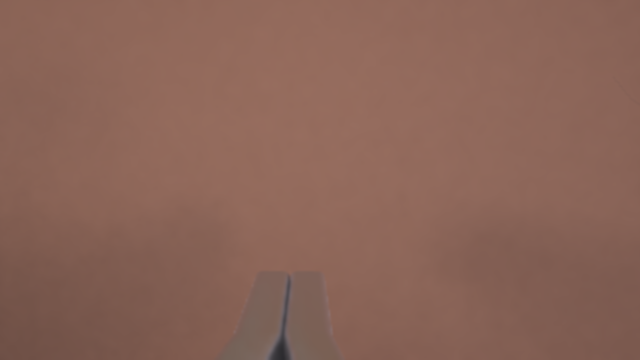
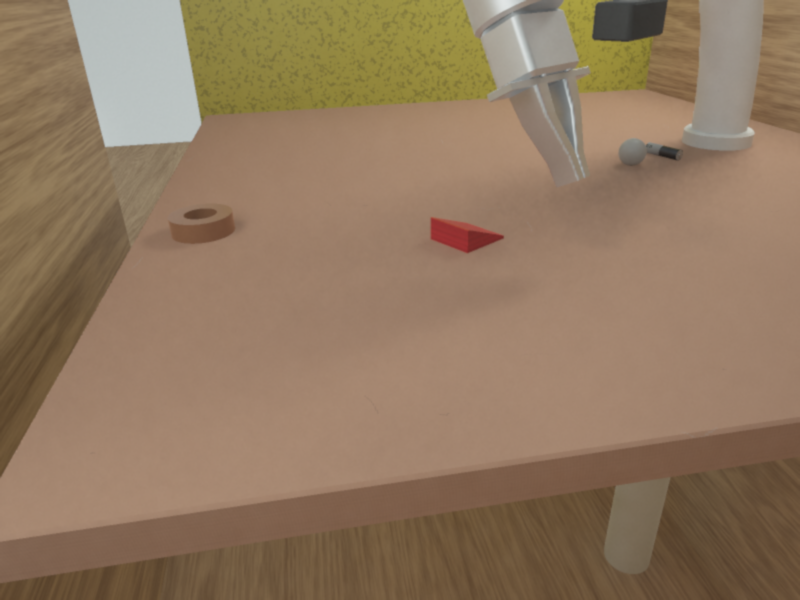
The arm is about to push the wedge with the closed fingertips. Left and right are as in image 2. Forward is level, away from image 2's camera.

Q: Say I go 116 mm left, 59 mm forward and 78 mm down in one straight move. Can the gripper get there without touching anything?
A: No
